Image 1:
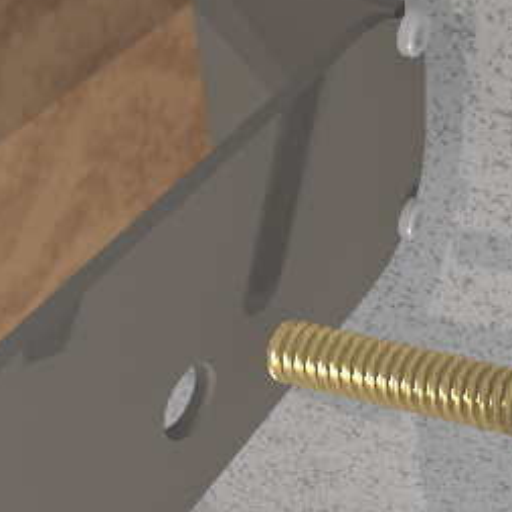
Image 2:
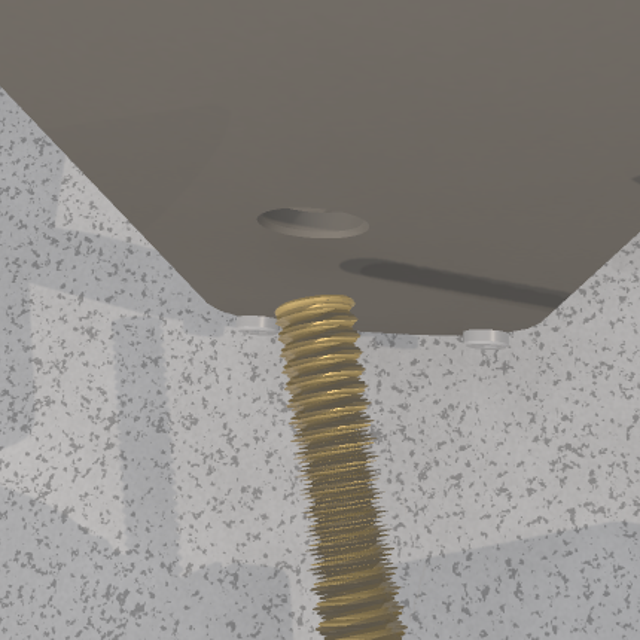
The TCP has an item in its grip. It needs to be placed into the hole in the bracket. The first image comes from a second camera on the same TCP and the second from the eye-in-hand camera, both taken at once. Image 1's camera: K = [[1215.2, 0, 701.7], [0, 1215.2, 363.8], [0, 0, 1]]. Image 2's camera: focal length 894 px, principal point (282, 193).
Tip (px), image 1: (285, 350)
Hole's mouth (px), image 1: (190, 401)
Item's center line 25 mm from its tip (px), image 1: (470, 392)
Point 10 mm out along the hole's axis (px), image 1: (269, 431)
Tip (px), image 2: (313, 304)
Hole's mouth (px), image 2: (312, 223)
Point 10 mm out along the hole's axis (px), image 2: (304, 341)
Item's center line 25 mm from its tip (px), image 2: (354, 583)
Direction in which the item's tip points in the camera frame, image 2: [-0.13, -0.93, 0.33]
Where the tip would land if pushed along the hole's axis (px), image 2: (317, 256)
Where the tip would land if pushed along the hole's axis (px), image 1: (249, 337)

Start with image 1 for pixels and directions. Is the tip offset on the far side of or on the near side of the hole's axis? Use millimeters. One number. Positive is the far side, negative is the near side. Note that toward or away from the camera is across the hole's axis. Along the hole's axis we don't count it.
7.4

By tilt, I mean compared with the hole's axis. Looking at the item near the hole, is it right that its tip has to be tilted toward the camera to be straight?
Yes

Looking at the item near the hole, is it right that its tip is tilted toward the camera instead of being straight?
No

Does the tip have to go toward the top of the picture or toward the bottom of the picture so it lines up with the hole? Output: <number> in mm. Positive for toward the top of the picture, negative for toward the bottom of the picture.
-9.4

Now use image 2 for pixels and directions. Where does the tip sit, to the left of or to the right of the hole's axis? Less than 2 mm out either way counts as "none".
none

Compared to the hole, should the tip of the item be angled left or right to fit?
Right.

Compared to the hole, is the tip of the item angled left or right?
Left.

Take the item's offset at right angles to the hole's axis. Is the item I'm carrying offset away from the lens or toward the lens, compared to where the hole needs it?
It's offset away from the lens.
